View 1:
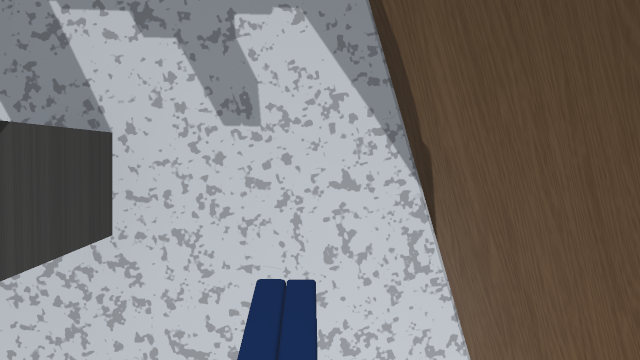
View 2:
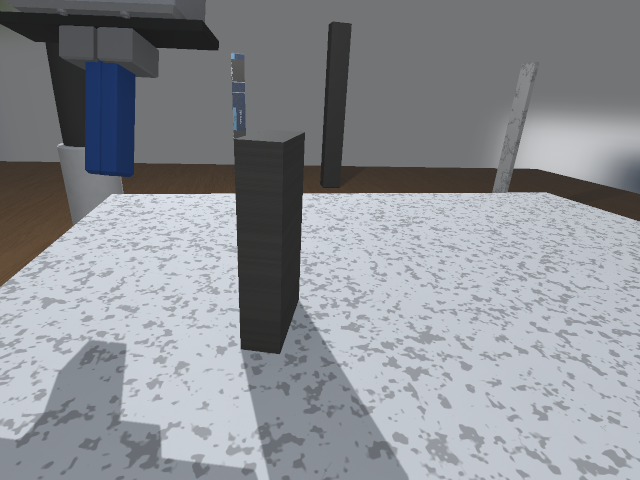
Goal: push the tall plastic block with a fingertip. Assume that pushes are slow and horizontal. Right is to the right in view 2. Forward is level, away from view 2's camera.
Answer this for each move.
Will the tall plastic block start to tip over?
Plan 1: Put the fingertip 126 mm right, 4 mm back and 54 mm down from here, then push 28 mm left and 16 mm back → No
